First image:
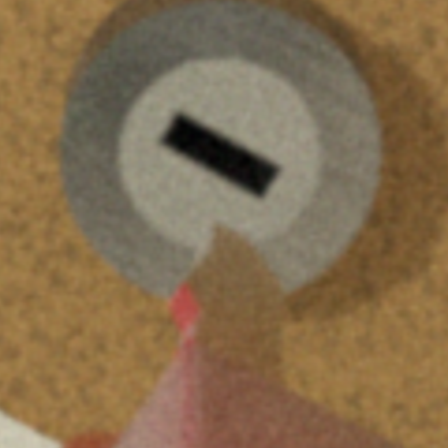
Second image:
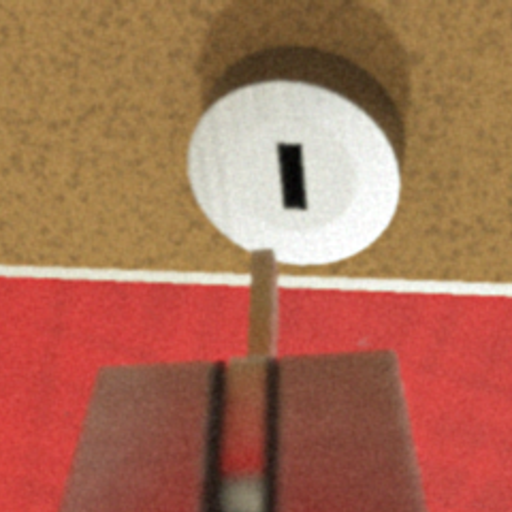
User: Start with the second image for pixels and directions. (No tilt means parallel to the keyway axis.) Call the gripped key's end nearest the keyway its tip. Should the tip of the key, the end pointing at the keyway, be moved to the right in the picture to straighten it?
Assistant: Yes
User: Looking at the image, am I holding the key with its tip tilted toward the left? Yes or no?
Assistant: Yes
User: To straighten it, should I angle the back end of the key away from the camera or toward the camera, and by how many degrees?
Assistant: Away from the camera, 7 degrees
